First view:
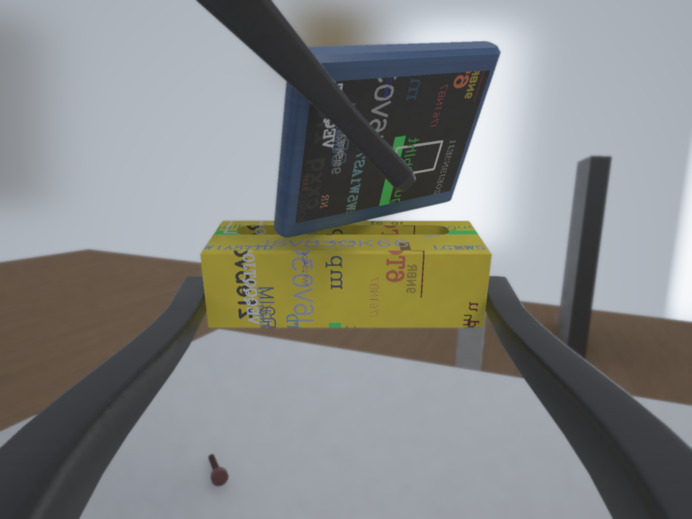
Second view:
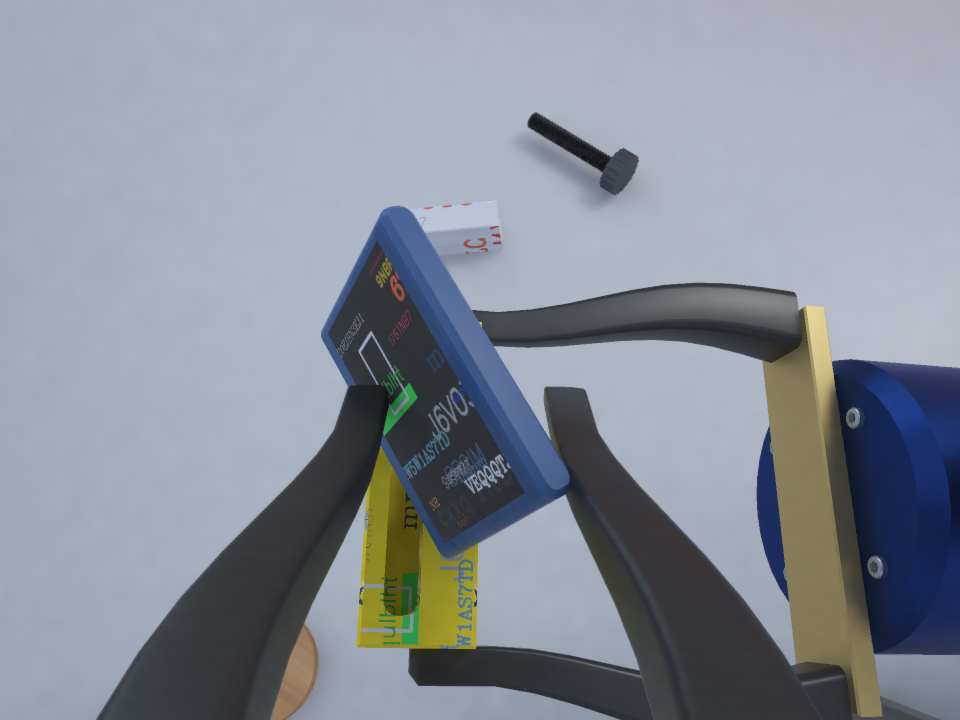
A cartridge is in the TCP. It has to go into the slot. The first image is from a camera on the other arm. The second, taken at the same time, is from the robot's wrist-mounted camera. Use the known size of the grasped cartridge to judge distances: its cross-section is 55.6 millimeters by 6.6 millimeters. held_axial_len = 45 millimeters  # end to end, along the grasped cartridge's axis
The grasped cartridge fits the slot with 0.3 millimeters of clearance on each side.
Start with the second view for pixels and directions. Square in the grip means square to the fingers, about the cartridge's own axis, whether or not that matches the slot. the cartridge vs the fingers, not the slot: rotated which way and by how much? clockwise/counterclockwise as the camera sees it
counterclockwise, 34°
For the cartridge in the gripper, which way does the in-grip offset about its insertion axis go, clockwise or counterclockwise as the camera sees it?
counterclockwise
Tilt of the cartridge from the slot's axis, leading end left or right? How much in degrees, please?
17° left
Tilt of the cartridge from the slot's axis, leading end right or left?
Left
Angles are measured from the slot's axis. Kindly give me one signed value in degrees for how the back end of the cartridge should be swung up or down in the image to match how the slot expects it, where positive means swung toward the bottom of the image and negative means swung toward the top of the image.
+9°
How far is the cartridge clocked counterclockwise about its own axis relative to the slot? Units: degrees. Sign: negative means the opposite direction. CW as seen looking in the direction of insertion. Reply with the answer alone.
32
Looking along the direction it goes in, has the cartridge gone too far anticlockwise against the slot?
Yes
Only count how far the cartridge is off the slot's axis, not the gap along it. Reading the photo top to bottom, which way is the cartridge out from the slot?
Toward the top
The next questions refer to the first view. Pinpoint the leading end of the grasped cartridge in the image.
[369, 214]
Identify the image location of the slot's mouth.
[342, 229]
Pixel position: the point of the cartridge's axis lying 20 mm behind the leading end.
[383, 148]
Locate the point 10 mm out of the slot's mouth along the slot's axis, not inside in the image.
[342, 193]
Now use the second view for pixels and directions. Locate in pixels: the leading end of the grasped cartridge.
[390, 437]
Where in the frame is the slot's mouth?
[407, 474]
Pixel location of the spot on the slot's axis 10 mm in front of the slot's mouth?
[409, 465]
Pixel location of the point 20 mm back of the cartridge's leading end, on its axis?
[423, 400]
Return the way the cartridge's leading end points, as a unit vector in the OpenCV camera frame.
[-0.41, 0.43, 0.81]
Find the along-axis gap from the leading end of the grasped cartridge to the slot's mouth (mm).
3.0
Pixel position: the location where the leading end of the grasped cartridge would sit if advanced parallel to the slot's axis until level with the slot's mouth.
[389, 440]
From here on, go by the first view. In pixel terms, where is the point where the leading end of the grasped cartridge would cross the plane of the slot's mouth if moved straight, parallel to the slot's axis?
[369, 224]
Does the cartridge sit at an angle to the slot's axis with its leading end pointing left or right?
Left
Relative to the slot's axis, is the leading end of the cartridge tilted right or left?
Left
